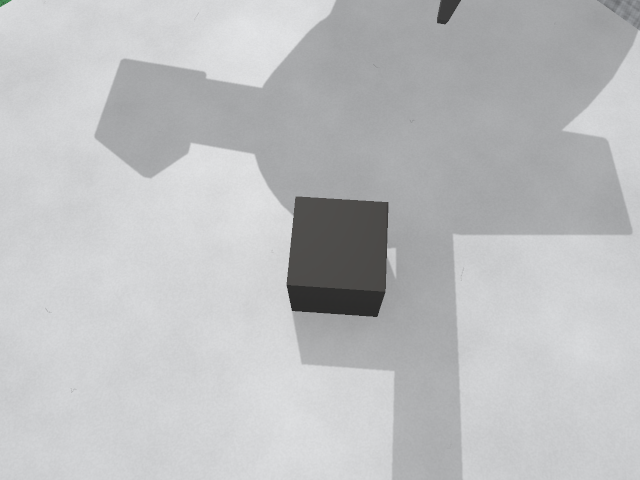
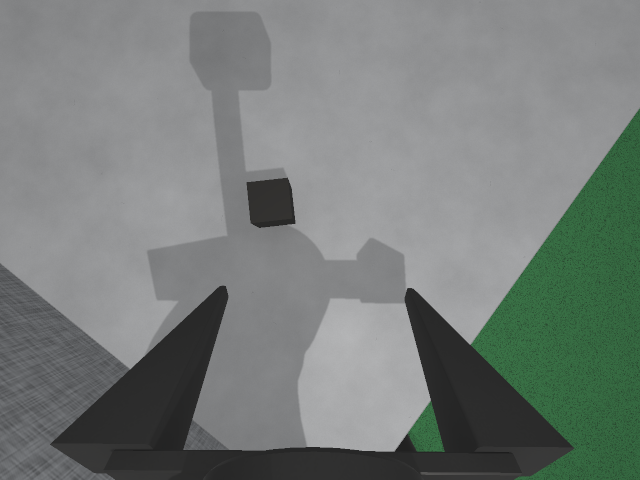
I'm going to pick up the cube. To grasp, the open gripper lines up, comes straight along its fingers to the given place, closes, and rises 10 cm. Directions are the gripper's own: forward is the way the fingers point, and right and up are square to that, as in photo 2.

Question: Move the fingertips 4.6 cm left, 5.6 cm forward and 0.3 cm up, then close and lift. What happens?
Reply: The fingers miss it, and close on air.

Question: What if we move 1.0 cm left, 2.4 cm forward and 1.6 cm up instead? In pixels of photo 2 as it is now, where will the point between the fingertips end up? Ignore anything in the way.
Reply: (302, 245)

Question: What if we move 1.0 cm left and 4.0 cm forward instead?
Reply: (303, 250)

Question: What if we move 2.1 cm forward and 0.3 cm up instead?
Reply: (317, 264)

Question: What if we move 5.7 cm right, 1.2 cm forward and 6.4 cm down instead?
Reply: (389, 338)

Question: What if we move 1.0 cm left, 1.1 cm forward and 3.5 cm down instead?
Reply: (302, 314)

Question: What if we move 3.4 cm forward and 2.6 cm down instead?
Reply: (316, 281)

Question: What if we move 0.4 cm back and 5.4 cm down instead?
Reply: (315, 349)

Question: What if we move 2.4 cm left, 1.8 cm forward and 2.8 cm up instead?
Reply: (276, 235)
